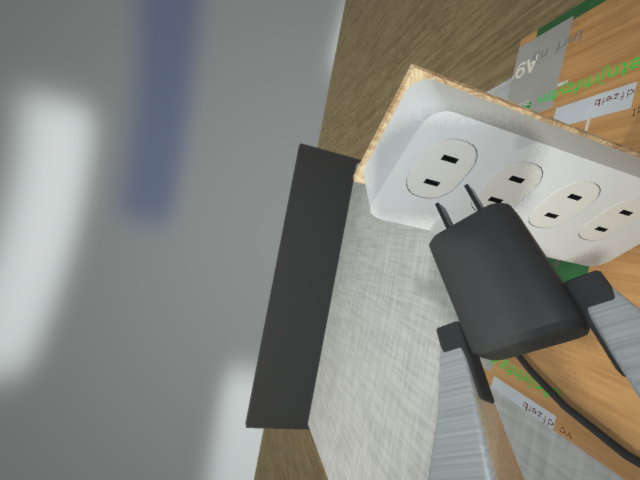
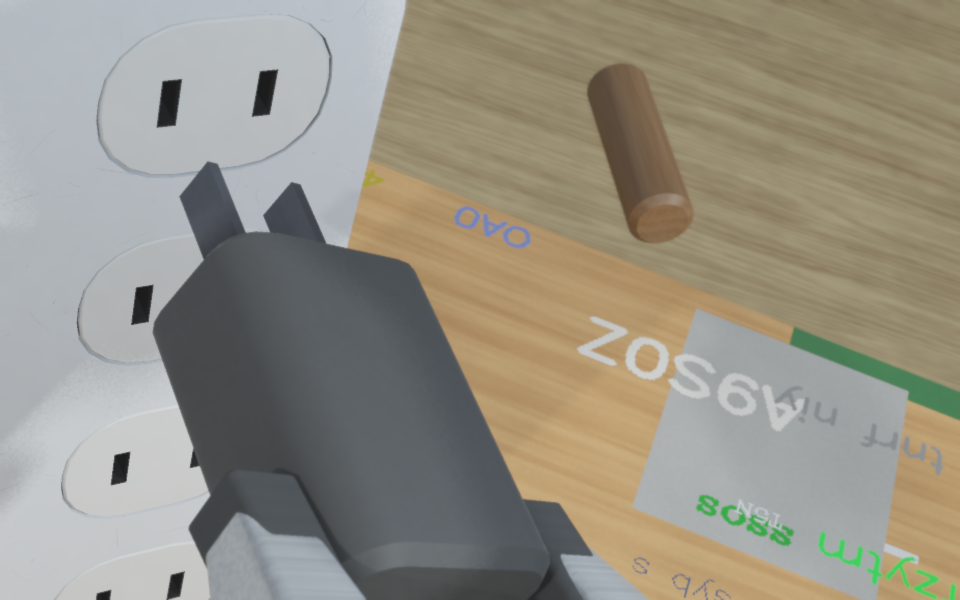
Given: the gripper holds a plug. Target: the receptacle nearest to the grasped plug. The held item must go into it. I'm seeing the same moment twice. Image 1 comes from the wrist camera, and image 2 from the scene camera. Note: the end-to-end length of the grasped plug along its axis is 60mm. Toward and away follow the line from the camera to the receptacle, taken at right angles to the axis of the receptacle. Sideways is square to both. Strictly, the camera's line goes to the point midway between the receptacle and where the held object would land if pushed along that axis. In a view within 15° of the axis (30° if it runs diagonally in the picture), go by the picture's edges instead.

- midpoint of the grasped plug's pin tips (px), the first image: (453, 196)
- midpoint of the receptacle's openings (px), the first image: (440, 171)
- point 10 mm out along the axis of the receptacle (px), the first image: (447, 186)
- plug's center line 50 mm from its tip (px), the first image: (515, 313)
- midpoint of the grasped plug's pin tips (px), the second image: (240, 187)
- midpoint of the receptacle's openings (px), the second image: (217, 98)
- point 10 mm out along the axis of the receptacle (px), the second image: (246, 149)
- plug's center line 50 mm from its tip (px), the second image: (383, 534)
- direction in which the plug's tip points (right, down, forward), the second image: [-0.38, -0.77, 0.52]
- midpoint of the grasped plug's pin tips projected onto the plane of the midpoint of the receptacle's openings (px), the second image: (202, 119)
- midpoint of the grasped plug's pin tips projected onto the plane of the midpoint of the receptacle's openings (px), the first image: (444, 176)
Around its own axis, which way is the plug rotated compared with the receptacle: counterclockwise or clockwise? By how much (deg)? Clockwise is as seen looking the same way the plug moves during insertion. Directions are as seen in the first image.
clockwise, 24°
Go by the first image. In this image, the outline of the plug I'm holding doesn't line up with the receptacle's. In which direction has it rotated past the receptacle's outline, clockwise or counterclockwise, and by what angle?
Clockwise, 24°.
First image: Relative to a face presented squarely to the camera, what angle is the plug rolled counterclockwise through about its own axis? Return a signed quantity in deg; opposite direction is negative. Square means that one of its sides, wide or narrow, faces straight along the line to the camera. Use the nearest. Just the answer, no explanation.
11
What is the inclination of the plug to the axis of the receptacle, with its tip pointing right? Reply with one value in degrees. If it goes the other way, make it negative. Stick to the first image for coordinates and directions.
-2
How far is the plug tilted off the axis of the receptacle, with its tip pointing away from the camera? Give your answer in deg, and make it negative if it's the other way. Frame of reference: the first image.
-6
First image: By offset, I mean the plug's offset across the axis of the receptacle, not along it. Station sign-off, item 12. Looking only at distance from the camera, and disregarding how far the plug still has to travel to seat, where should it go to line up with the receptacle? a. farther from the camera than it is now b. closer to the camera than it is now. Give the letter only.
b
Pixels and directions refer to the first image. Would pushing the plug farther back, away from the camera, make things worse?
Yes
